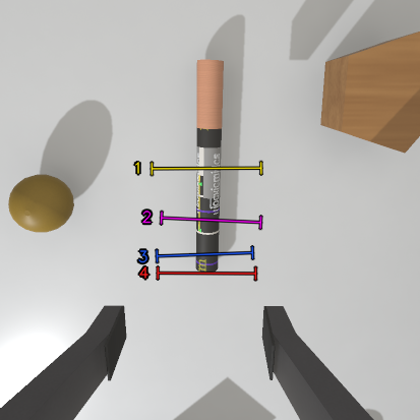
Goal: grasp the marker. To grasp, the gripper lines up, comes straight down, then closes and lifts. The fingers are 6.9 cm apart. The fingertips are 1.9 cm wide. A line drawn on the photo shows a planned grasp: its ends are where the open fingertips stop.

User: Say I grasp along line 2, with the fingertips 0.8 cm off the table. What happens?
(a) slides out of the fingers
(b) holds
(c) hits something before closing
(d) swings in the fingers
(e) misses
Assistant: b
